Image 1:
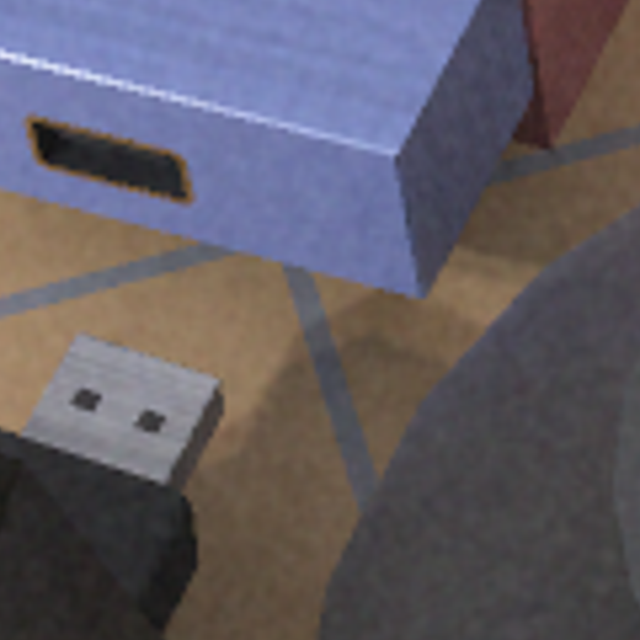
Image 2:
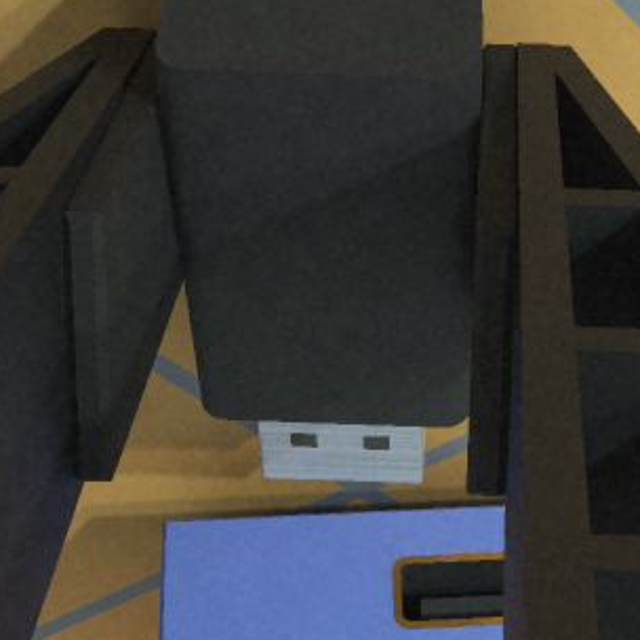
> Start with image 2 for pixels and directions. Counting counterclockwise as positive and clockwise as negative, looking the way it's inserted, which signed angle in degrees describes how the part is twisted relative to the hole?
-5°

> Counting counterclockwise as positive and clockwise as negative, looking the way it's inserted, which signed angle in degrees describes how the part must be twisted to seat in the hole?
5°

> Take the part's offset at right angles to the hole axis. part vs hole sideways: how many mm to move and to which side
10.5 mm, right

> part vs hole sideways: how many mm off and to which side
10.5 mm, left

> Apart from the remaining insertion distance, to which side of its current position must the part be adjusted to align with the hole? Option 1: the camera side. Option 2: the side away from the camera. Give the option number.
1
